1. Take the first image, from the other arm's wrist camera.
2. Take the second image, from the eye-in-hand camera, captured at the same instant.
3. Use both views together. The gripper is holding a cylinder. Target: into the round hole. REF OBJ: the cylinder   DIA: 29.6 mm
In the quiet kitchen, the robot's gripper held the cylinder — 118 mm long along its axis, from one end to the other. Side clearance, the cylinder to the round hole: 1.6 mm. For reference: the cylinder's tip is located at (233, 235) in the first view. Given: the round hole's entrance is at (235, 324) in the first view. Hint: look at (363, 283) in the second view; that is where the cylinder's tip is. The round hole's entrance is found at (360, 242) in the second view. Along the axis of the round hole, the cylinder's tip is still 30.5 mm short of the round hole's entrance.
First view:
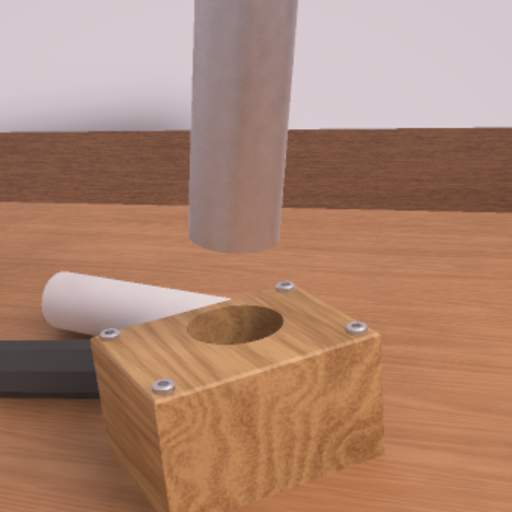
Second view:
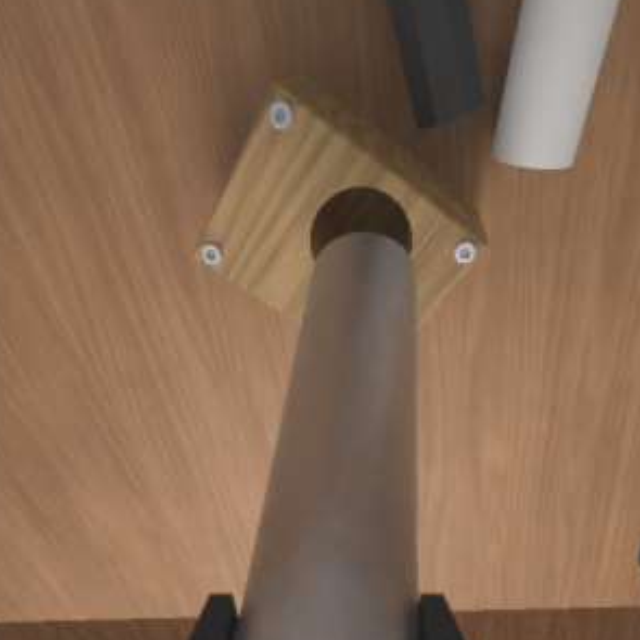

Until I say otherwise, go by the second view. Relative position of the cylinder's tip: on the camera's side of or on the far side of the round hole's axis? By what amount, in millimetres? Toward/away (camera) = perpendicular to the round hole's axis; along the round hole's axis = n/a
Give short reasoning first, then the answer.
The second view: tip at (363, 283), round hole at (360, 242)
The first view: tip at (233, 235), round hole at (235, 324)
Let g be the gap along the axis, d the offset away from the second view's camera, and s the offset to the right in the second view
s ≈ 2.7 mm
In the second view it looks 10.2 mm out along the axis: 0.31 g + 0.95 d - 0.02 s = 10.2
In the first view it looks 28.6 mm out along the axis: 0.92 g - 0.25 d + 0.3 s = 28.6
Solving: g = 30.4 mm, d = 0.9 mm
Answer: 0.9 mm to the far side
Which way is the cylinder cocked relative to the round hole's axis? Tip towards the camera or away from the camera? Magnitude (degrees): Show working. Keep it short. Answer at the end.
Tip at (363, 283)
50 mm back along its center line: (351, 402)
If it were straight, that would be at (351, 371)
The difference has a component of 32.4 px away from the camera
At about 3.94 px/mm, that's 32.4 / 3.94 = 8.2 mm
Its rear end leans asin(8.2 / 50) = 9° that way, so its tip points towards the camera
Answer: 9° towards
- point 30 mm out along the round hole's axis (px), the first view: (226, 238)
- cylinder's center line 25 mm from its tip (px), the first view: (237, 160)
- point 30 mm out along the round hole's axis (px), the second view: (354, 277)
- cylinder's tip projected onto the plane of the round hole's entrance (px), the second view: (368, 246)
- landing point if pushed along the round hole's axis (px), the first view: (242, 321)
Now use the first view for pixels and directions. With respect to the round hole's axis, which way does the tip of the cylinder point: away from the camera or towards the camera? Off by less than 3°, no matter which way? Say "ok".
away
